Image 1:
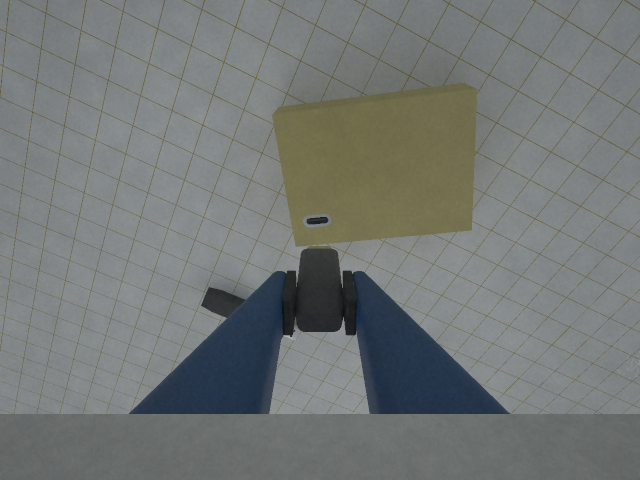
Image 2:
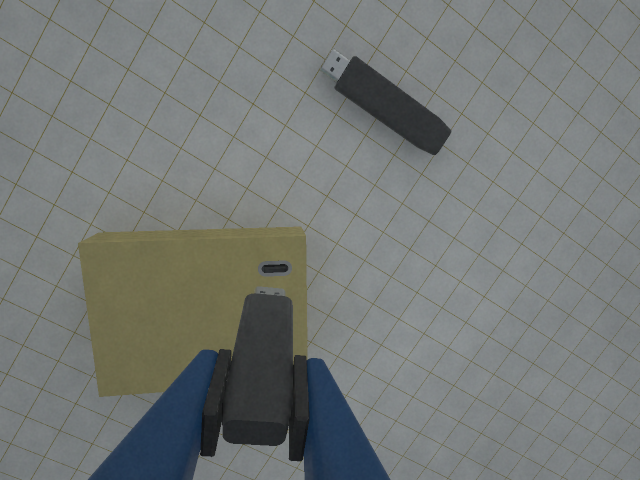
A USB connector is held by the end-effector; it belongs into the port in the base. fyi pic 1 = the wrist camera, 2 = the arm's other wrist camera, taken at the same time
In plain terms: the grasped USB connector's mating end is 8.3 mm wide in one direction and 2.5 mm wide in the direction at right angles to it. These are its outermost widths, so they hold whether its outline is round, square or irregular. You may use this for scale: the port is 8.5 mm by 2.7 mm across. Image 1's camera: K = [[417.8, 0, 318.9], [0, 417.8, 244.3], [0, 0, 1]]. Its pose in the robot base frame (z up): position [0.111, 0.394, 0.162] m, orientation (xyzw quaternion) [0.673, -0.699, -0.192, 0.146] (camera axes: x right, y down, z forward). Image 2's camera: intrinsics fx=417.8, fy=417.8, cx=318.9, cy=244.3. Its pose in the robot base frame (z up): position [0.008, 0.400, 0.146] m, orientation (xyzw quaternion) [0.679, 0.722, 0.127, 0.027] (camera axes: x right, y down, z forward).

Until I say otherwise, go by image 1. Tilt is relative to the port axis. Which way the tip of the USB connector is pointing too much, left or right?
It points too much to the left.

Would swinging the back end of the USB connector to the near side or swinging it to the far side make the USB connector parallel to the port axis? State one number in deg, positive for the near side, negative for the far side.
-9

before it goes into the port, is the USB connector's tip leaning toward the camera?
no

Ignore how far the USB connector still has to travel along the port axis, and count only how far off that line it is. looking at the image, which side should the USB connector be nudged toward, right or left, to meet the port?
left

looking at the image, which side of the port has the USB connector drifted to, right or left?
right

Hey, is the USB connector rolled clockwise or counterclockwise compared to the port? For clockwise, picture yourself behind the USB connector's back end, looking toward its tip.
clockwise
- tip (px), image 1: (319, 249)
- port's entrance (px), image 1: (317, 220)
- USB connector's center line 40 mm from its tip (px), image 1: (319, 304)
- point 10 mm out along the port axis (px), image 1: (315, 232)
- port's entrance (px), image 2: (275, 268)
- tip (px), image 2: (269, 291)
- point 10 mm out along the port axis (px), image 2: (276, 277)
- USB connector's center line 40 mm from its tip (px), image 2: (258, 395)
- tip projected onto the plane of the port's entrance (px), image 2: (268, 267)
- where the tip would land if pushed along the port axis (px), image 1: (322, 220)
